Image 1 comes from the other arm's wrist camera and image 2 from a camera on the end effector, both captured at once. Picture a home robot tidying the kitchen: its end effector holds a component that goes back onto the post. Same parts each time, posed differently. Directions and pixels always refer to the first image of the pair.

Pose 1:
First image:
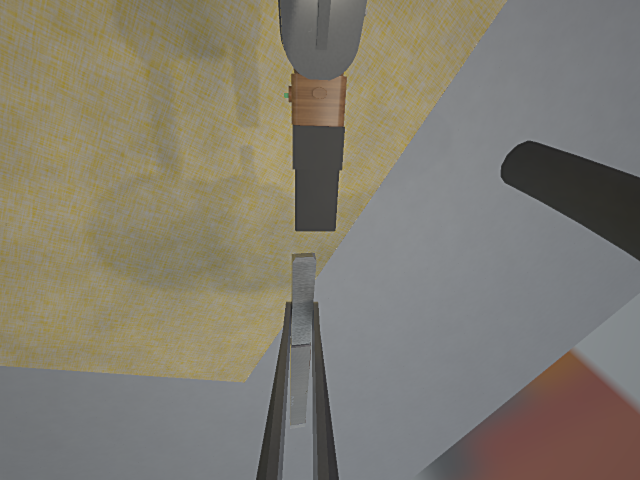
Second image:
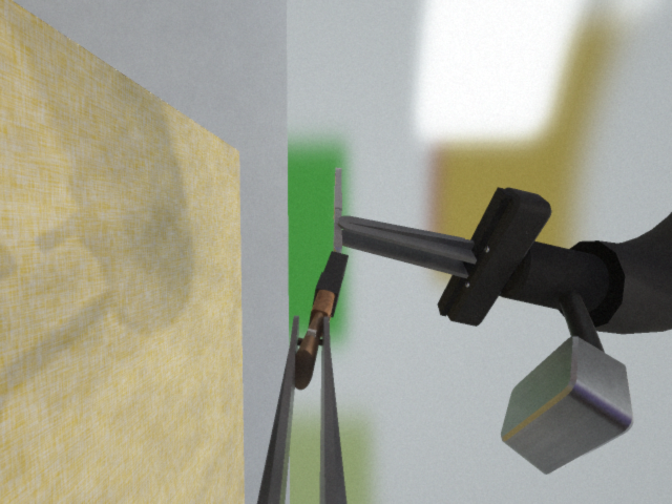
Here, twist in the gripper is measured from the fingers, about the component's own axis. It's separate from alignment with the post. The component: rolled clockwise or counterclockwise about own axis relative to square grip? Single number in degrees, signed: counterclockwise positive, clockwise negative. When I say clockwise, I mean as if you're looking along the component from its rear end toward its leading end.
-5

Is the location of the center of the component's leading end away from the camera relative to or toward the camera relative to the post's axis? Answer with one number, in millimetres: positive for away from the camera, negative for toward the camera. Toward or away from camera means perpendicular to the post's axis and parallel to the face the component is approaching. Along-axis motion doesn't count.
0

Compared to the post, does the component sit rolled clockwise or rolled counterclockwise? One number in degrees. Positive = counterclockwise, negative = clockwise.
-5
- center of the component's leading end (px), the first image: x=314, y=225

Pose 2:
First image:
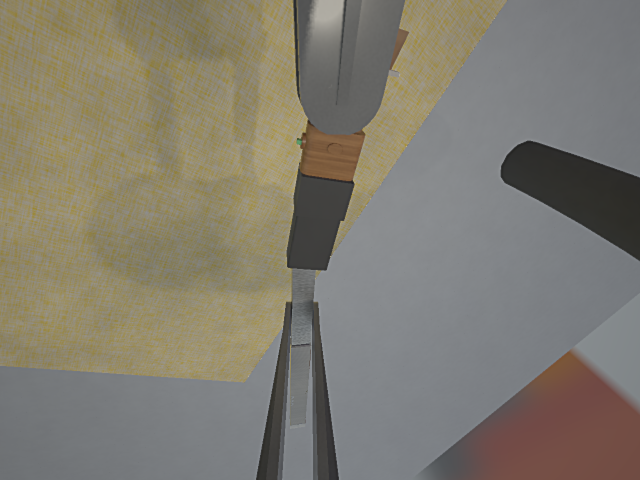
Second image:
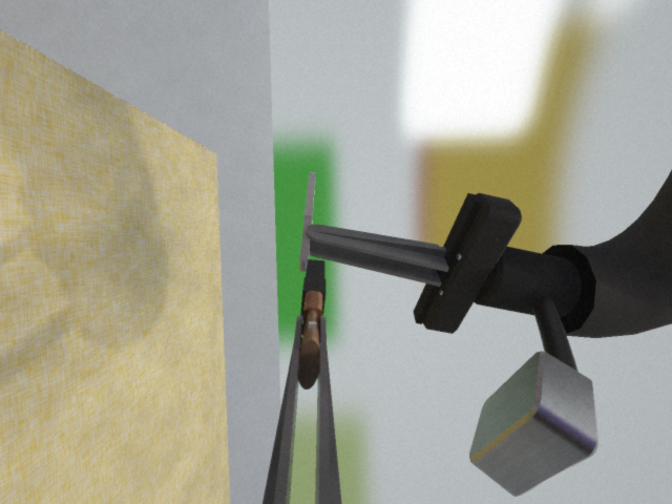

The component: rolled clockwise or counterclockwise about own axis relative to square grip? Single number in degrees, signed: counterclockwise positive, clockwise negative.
-2

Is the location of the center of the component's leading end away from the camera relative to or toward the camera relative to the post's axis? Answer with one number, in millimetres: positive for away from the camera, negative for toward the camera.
-8

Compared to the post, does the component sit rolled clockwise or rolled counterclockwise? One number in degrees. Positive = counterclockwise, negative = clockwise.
-2
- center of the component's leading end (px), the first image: x=306, y=260

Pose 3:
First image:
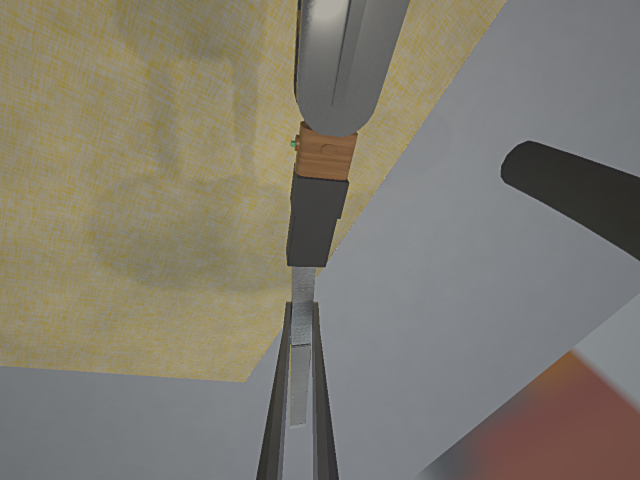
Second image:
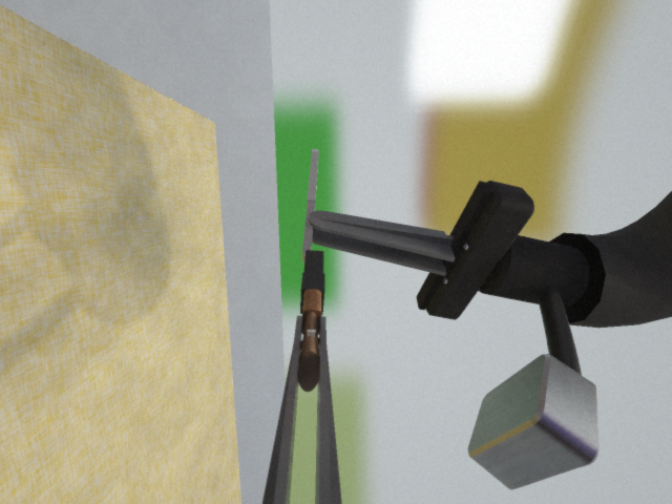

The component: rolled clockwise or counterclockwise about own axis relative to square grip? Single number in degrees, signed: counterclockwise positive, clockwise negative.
0

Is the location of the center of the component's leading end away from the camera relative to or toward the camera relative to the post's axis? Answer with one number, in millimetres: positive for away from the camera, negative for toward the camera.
-5

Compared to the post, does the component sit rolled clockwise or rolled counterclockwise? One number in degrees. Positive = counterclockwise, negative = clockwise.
0
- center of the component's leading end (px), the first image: x=305, y=258

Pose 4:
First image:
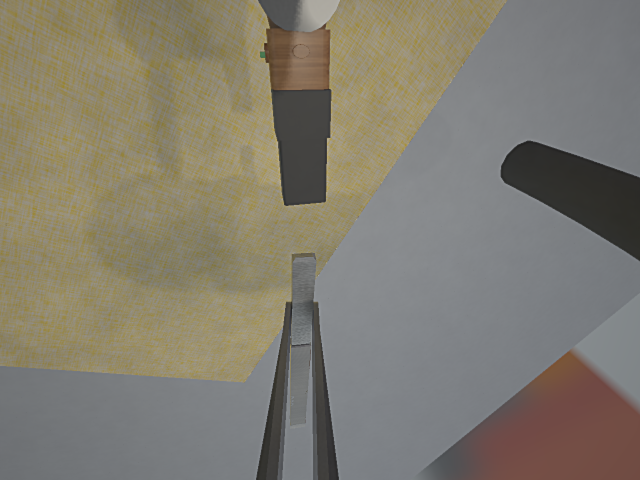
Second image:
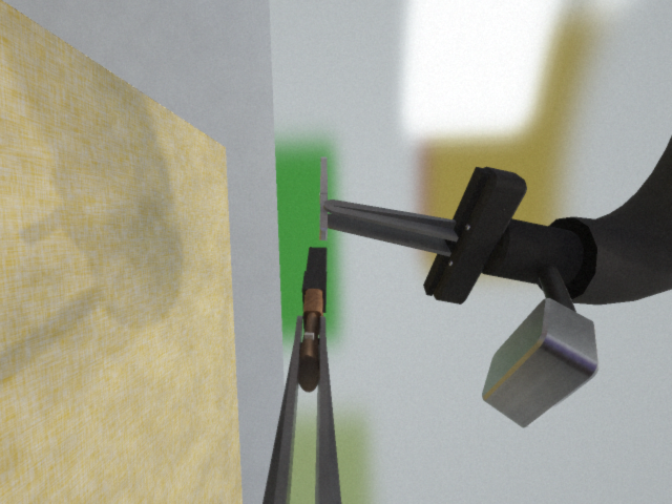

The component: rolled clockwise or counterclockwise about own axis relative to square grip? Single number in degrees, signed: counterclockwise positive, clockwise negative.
3

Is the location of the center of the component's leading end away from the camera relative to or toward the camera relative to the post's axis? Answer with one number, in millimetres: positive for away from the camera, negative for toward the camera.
3

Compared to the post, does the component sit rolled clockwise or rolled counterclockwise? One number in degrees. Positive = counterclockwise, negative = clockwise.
2
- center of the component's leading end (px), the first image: x=303, y=197

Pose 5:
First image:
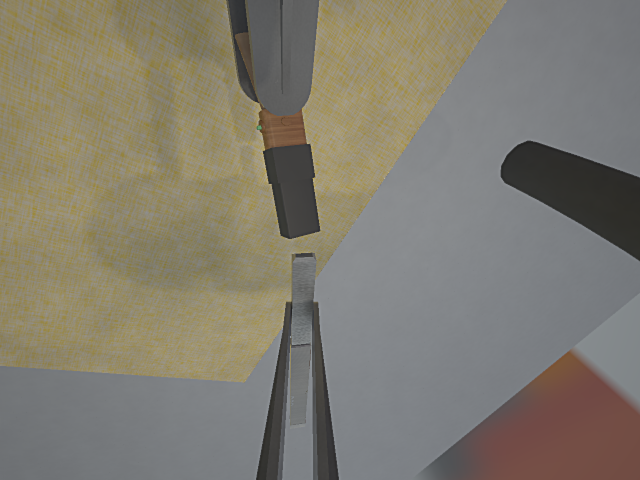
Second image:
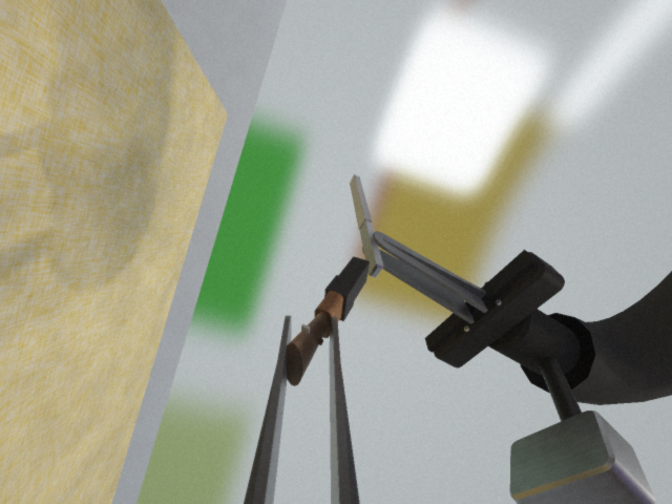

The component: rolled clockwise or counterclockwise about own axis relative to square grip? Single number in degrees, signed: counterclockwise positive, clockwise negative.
0

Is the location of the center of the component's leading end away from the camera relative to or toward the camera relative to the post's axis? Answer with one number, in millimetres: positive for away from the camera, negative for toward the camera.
12

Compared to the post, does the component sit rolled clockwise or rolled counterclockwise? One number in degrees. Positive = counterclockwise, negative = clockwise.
21
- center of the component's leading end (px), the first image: x=300, y=233

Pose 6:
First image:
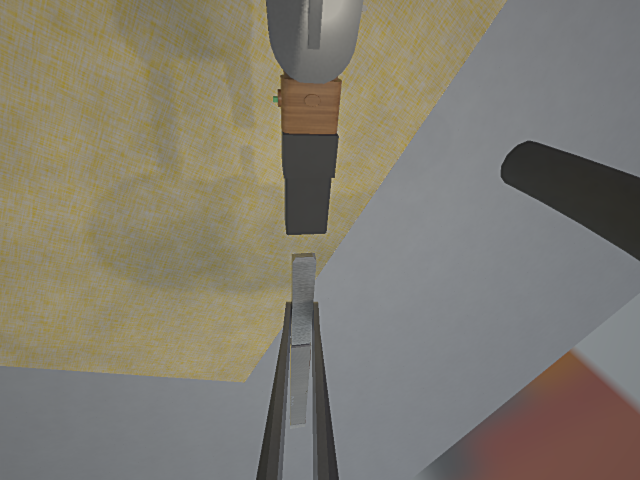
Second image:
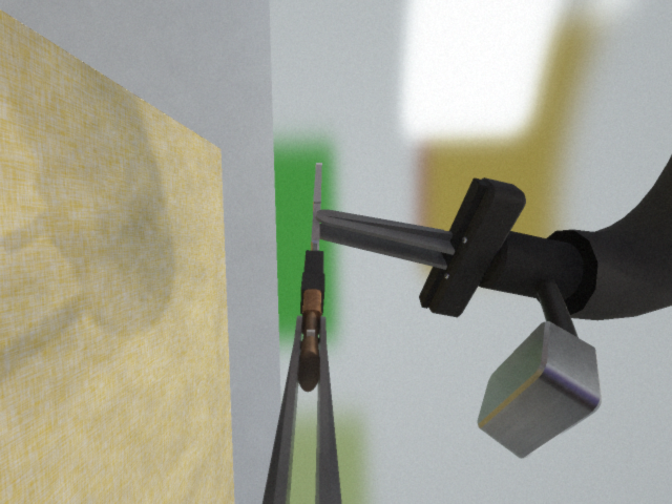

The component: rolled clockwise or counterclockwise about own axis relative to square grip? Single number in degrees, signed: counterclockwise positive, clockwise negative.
0

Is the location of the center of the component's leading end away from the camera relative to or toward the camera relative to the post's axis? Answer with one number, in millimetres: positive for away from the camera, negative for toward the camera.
0

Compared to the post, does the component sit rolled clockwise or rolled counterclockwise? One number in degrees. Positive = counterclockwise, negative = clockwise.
0
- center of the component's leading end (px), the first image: x=305, y=226
